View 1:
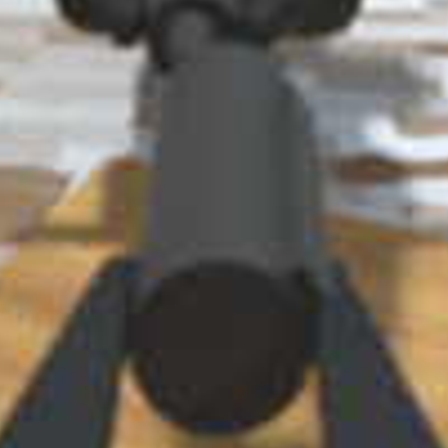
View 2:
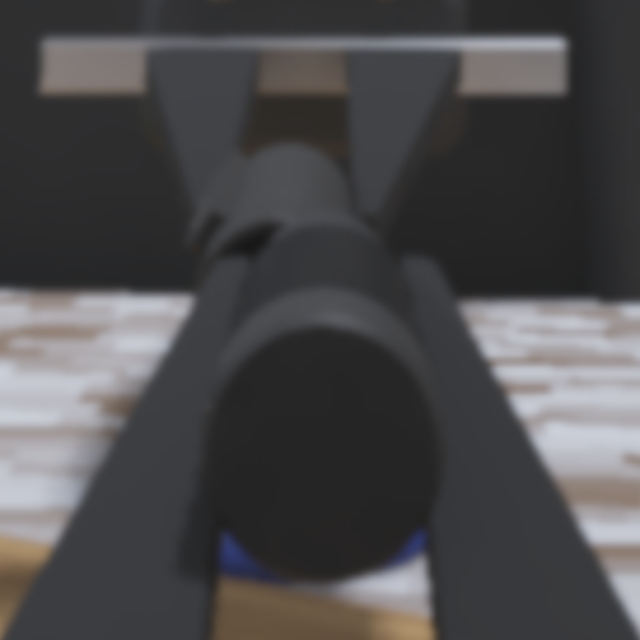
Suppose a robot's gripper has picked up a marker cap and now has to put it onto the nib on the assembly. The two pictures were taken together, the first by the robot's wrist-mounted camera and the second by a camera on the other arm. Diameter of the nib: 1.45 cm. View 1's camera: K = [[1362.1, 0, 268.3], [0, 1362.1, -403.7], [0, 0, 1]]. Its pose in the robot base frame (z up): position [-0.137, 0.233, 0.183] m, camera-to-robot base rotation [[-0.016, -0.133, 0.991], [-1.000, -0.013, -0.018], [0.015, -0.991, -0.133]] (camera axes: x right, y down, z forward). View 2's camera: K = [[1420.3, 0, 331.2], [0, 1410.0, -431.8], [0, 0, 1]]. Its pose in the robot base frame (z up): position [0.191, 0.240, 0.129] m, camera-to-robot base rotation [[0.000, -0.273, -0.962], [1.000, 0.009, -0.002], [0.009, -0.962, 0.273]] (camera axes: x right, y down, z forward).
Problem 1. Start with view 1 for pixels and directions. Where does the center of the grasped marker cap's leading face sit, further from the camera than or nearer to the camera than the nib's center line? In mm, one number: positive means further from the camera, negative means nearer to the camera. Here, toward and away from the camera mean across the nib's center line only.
+4.6
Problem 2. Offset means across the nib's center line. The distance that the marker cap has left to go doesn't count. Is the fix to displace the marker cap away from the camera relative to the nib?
No
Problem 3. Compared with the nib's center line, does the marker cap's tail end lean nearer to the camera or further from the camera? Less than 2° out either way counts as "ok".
ok
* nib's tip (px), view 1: (188, 68)
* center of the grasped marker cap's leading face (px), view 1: (227, 108)
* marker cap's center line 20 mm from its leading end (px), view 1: (225, 190)
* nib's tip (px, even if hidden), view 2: (325, 259)
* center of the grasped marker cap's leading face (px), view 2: (276, 307)
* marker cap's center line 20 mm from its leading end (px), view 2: (282, 261)
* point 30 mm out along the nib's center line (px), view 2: (326, 202)
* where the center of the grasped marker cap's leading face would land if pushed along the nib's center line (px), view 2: (275, 309)
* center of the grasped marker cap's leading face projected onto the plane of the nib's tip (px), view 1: (227, 104)
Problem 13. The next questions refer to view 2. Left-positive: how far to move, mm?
-5.2 mm
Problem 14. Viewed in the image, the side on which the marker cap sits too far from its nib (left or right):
Left
